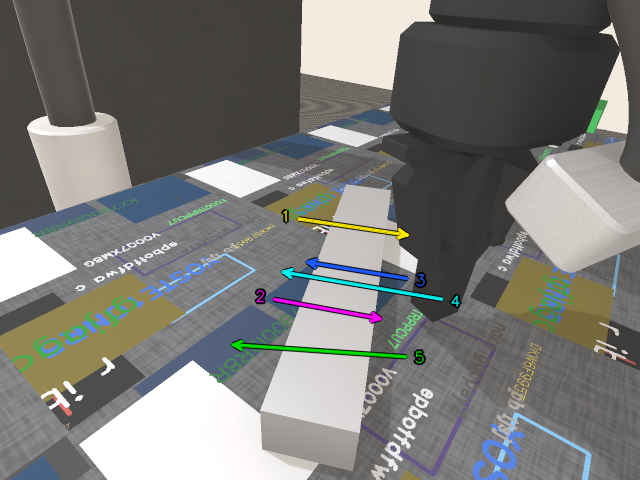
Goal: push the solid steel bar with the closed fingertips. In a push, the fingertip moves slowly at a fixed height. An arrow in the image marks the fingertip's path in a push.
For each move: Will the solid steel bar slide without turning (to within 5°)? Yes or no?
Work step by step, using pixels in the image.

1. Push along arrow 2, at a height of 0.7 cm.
Center of mass: (348, 276)
Path: (274, 299) to (379, 318)
Looking along the push, its line passes 2.6 cm right of the center of mass.
Pushing on the right turns it counterclockwise.
Answer: No
